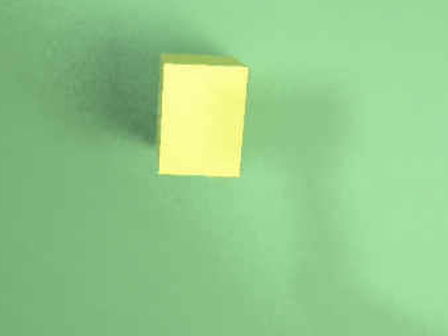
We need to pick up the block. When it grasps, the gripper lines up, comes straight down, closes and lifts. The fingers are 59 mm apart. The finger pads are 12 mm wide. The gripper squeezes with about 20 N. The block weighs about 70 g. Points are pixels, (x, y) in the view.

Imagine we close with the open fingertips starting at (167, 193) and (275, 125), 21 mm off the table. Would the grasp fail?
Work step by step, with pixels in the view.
Way in: clear.
The fingers overlap it by 27 mm from their tips.
They meet a corner or a slope.
That's too steep for friction to hold.
Answer: Yes.
